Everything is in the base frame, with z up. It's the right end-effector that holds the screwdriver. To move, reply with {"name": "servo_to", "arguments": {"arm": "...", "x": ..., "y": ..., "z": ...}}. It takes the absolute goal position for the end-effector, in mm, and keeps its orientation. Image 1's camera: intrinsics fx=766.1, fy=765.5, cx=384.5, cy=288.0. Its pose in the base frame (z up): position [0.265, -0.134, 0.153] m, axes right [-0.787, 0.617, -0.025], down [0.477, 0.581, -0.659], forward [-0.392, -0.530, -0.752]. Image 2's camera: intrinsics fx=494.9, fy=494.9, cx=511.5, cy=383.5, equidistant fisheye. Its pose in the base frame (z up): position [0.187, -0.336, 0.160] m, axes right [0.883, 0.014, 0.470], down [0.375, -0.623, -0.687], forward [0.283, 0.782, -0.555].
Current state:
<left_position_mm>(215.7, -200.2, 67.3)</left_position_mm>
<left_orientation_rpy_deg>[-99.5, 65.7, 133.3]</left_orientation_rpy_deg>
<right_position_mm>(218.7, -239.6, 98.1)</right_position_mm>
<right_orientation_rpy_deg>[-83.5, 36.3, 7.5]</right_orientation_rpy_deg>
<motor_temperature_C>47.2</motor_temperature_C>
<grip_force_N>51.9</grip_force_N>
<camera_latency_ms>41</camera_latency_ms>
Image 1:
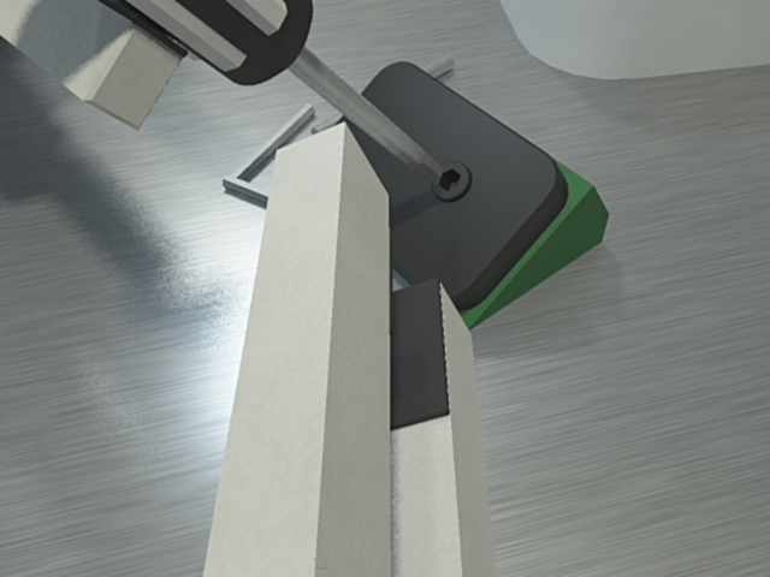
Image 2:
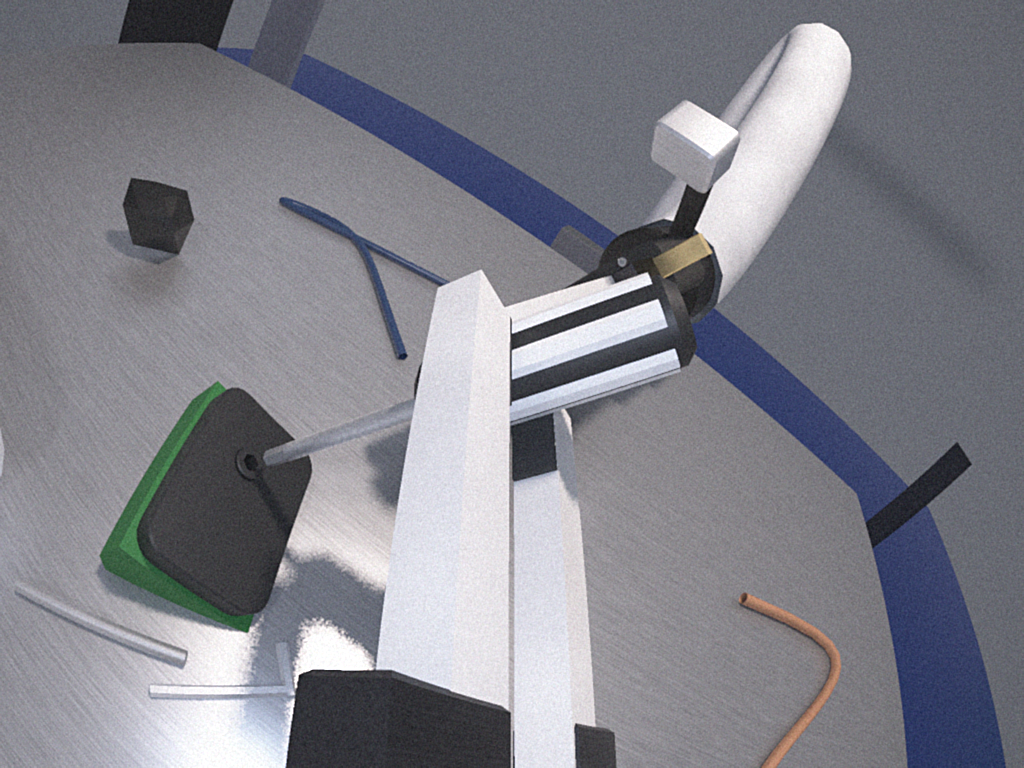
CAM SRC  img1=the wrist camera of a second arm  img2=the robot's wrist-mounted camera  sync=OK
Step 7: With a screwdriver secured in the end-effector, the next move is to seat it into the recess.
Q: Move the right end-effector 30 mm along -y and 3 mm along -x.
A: {"name": "servo_to", "arguments": {"arm": "right", "x": 215.7, "y": -269.6, "z": 98.1}}
